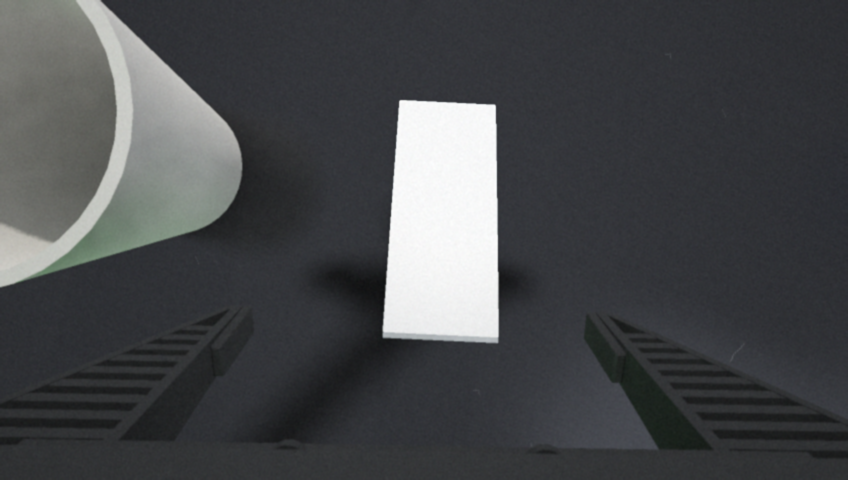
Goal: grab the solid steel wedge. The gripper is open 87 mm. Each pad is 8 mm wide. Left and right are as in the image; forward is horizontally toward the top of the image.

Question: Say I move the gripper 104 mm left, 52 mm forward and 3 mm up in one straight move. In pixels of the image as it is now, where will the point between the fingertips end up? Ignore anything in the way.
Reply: [9, 119]

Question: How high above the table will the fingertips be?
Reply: 93 mm

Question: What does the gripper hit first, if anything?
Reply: The cup

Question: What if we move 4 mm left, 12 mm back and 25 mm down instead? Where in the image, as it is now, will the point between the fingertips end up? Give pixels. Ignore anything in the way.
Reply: [406, 346]

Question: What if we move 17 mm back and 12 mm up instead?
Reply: [419, 399]
